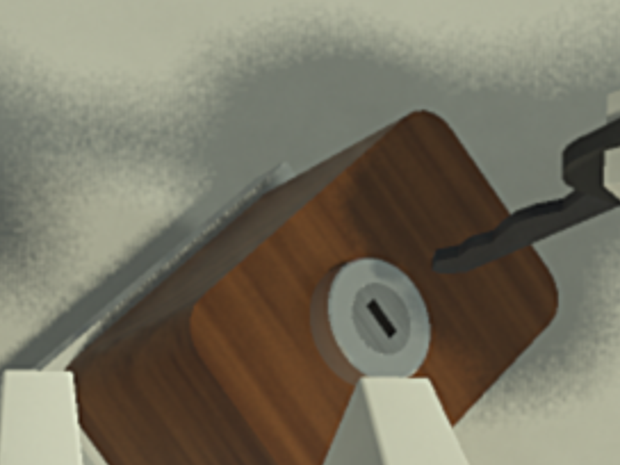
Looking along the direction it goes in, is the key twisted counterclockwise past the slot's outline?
Yes.
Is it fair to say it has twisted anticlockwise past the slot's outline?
Yes
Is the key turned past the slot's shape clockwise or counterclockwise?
counterclockwise
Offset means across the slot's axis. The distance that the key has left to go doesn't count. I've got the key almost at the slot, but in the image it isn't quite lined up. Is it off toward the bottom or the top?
top
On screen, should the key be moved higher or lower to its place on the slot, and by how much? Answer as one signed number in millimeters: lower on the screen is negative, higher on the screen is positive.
-4.5 mm
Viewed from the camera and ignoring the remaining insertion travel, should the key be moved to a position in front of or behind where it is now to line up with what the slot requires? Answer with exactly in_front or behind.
behind
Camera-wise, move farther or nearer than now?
Farther
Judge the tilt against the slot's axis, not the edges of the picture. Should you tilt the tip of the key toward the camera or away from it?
toward
